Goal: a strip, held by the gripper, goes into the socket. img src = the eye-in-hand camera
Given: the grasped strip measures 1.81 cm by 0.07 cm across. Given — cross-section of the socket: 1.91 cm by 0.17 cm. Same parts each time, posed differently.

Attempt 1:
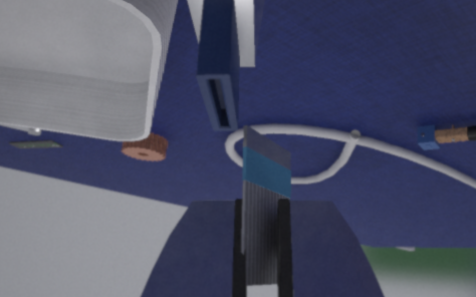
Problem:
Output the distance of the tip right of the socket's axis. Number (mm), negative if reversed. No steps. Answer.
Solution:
+9
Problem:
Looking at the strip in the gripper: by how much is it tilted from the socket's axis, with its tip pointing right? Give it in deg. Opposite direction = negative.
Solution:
+1
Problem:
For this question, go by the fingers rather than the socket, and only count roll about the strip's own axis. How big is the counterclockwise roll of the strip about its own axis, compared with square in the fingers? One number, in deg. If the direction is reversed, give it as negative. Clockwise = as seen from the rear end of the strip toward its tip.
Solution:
+30
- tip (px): (269, 140)
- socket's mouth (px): (220, 107)

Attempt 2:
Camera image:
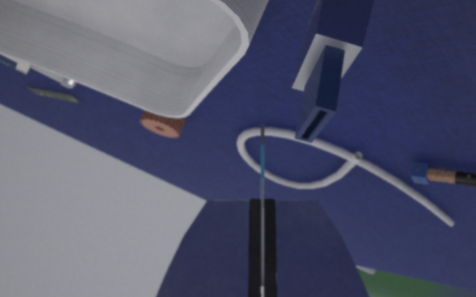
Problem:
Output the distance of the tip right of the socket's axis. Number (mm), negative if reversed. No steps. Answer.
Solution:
-10
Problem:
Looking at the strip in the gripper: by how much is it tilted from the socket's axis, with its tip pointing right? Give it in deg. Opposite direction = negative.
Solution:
-12
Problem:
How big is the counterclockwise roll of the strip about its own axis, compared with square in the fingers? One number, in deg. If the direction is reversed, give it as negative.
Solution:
0
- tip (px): (262, 140)
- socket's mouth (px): (313, 126)

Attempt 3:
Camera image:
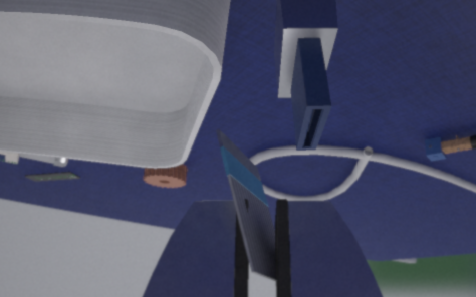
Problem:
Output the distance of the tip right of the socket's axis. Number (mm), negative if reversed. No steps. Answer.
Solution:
-16
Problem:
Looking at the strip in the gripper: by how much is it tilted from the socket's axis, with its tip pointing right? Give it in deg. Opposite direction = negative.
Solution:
-12
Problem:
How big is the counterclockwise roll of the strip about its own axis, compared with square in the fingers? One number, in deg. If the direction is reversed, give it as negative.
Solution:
+23
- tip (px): (238, 150)
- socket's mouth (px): (312, 130)

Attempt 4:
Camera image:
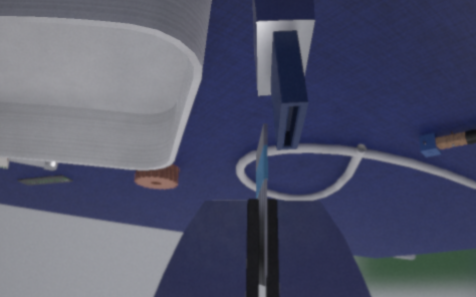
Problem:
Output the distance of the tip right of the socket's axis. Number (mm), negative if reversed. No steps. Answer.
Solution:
-6
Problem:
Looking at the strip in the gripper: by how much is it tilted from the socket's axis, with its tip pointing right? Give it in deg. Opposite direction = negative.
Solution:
+5
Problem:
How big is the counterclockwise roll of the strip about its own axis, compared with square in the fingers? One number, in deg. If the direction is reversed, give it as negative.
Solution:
-5
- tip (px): (261, 140)
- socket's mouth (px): (290, 129)

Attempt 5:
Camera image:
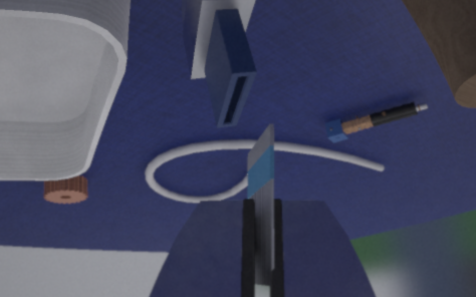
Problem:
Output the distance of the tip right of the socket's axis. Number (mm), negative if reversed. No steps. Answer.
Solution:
+3
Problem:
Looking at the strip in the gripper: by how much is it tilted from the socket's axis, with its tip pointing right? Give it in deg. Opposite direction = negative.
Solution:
+14
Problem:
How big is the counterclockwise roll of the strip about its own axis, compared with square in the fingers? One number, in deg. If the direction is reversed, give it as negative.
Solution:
-14
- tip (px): (259, 140)
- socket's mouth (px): (234, 102)

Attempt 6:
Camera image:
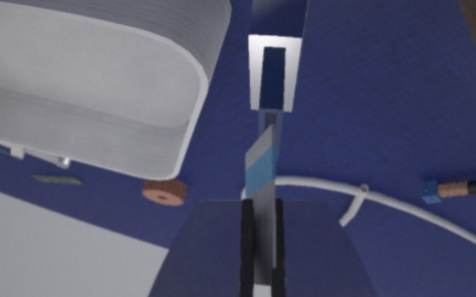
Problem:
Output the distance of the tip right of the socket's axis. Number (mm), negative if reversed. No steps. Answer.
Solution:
-2
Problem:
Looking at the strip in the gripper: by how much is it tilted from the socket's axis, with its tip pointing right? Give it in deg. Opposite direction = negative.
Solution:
-4
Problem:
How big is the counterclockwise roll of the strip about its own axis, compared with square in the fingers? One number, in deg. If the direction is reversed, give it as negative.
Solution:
-16
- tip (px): (258, 140)
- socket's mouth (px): (269, 137)

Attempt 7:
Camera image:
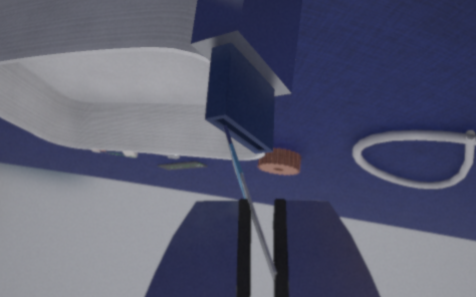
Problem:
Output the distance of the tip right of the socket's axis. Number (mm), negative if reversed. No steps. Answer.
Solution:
-2
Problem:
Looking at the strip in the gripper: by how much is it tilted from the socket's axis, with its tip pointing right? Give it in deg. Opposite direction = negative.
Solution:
-19
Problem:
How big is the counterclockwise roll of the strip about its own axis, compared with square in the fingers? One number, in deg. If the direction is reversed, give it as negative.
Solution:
+3
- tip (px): (230, 148)
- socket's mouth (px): (242, 136)

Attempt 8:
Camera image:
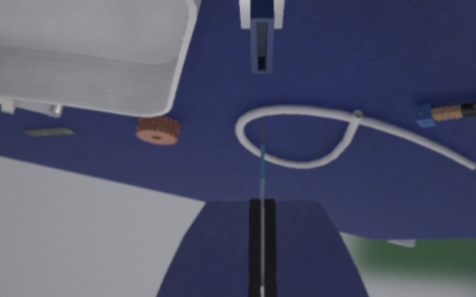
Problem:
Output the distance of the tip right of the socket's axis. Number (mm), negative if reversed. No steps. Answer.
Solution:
0
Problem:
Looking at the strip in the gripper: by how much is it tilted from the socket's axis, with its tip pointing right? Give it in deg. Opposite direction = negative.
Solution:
0
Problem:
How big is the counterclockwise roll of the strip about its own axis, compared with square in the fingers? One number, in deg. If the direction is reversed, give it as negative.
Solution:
0
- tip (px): (262, 140)
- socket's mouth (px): (261, 49)
